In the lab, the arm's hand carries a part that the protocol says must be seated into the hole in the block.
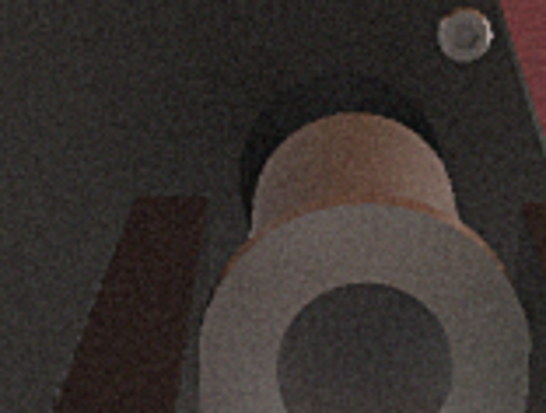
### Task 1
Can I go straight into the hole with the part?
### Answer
Not yet. Tilt the part's rear end 2° right and 7° towards the camera, pivoting on its leading end. Then slide it straight in.
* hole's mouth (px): [341, 176]
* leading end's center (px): [353, 211]
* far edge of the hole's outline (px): [356, 281]
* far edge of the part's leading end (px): [367, 308]
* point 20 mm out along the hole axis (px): [350, 243]
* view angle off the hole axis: 19°
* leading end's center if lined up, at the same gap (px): [346, 215]
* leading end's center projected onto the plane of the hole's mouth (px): [348, 173]
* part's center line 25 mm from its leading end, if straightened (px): [369, 315]
